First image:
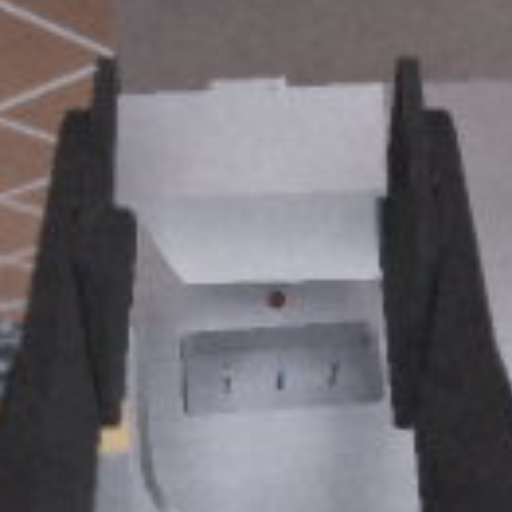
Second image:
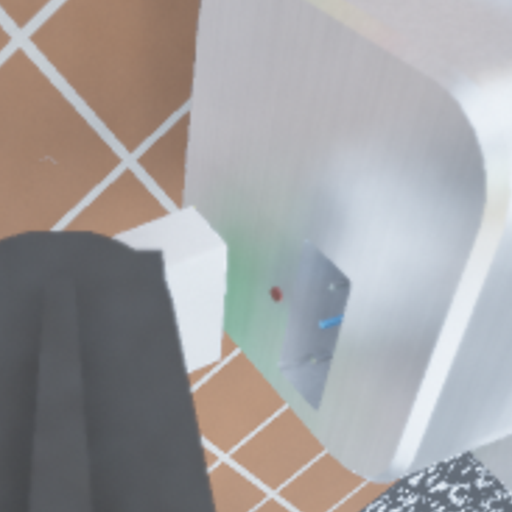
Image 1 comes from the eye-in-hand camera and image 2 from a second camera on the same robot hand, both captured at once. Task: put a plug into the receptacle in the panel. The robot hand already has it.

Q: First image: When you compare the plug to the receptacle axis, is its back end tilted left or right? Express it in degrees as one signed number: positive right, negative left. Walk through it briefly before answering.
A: Leading end at (281, 241)
20 mm back along its center line: (259, 180)
If it were straight, that would be at (285, 177)
The difference has a component of 25.8 px left
At about 11.27 px/mm, that's 25.8 / 11.27 = 2.3 mm
Its back end leans asin(2.3 / 20) = 7° that way, so its leading end points right
So: -7
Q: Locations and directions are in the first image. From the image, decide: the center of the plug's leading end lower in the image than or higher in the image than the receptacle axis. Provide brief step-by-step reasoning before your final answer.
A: Leading end at (281, 241), receptacle at (281, 367)
Gap along the axis ≈ 7.7 mm
Pushed straight in, it lands at (279, 261)
Its miss has a component of 105.3 px up in the image
Scale that way ≈ 9.09 px/mm
Offset = 105.3 / 9.09 = 11.6 mm
So: higher
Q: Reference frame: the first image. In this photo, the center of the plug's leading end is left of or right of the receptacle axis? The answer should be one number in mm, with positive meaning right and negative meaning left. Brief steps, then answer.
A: Leading end at (281, 241), receptacle at (281, 367)
Gap along the axis ≈ 7.7 mm
Pushed straight in, it lands at (279, 261)
Its miss has a component of 0.9 px left
Scale that way ≈ 9.22 px/mm
Offset = 0.9 / 9.22 = 0.1 mm
So: -0.1
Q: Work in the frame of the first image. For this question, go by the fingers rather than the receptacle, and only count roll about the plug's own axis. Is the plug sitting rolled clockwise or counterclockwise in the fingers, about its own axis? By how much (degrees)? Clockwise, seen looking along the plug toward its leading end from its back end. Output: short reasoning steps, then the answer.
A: Across its leading end, its midline runs from (181, 245) to (382, 238)
Square in the fingers, that would run from (181, 245) to (382, 238)
So it's rolled about 0°
So: 0 degrees
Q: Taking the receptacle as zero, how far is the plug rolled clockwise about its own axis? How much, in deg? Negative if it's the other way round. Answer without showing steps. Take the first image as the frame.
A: 4
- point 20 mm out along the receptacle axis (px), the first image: (285, 325)
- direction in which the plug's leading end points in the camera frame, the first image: [0.11, 0.31, 0.94]
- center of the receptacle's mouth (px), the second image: (311, 329)
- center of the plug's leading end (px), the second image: (207, 285)
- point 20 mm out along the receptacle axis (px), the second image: (163, 378)
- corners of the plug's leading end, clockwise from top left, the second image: (191, 202), (229, 245), (221, 361), (189, 319)
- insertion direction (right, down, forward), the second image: [0.92, -0.29, 0.27]
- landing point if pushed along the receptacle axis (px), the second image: (259, 269)
